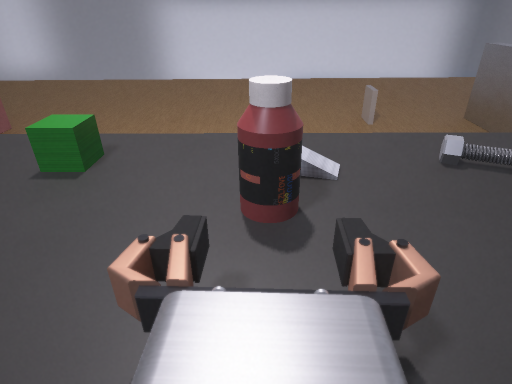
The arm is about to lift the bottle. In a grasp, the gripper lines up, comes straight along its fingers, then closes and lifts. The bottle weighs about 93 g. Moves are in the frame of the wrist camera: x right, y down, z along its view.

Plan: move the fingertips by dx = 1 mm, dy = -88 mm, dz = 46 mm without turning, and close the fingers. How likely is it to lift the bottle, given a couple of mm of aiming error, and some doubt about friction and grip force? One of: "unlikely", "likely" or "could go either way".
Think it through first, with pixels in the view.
Open fingertips: (221, 82) and (318, 82)
Their height above the table: 96 mm
Way in: clear.
The fingers overlap it by 5 mm from their tips.
They meet a corner or a slope.
That's too steep for friction to hold.
Answer: unlikely

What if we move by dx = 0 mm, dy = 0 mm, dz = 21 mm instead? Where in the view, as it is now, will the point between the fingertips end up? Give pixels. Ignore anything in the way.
(268, 227)

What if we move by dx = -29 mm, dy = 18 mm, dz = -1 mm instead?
(209, 270)

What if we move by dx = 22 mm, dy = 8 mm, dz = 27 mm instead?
(307, 241)

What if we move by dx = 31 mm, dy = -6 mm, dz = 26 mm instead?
(324, 215)
